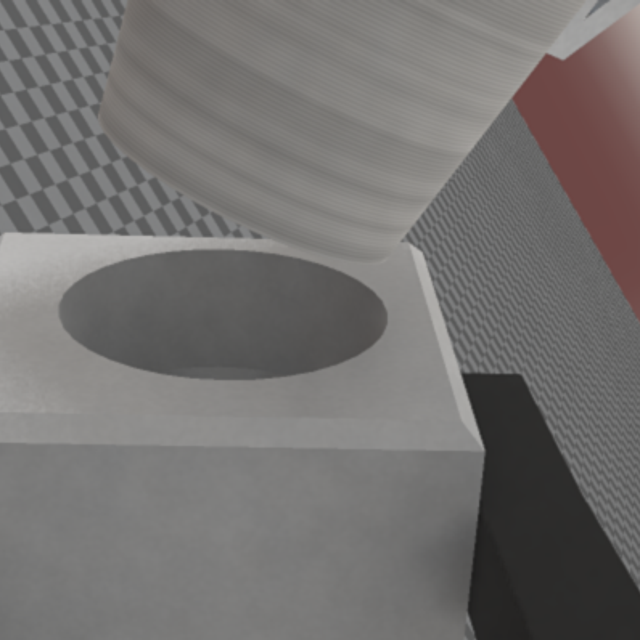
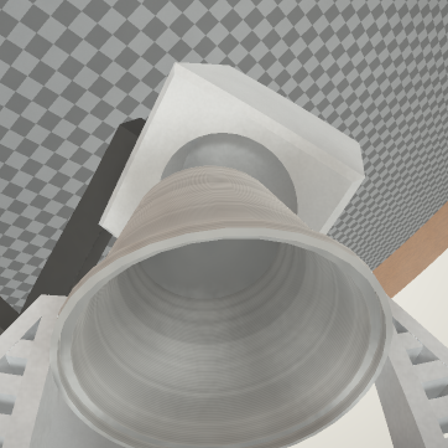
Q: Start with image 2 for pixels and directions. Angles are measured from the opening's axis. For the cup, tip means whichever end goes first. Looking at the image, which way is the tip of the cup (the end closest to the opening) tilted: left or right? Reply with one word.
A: left
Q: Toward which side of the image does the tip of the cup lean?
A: Left
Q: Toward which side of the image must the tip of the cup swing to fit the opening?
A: Right
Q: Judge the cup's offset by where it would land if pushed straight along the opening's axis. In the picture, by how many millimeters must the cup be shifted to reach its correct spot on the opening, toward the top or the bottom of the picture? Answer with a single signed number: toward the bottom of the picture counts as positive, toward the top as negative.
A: -3 mm
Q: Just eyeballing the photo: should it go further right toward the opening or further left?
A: It should go further left.
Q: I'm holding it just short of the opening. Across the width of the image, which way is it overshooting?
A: To the right.
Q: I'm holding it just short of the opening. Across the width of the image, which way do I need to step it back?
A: To the left.
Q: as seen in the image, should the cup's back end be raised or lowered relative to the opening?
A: it should be raised.
